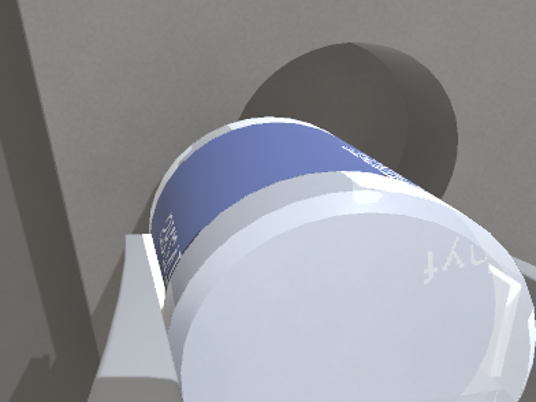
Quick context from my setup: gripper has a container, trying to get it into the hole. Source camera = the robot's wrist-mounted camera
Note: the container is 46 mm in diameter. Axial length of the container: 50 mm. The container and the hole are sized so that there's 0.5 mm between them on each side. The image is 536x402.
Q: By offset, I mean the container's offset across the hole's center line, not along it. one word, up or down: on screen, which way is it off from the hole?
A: down
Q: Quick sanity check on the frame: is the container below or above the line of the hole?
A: Below
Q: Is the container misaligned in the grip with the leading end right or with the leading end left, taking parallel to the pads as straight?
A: right
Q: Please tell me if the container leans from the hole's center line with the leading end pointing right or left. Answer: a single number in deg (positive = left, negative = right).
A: -2
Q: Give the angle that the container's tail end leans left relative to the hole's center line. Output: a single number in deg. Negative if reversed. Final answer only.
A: 2
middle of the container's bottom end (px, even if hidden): [259, 224]
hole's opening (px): [342, 159]
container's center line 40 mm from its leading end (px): [325, 329]
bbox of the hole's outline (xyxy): [228, 42, 457, 263]
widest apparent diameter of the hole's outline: 239 px
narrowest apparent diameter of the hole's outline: 210 px
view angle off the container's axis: 25 degrees
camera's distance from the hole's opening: 12.6 cm
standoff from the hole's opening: 2.9 mm
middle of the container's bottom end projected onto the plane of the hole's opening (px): [256, 219]
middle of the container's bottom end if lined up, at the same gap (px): [348, 162]
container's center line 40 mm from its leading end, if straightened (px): [335, 329]
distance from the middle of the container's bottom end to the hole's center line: 21.4 mm
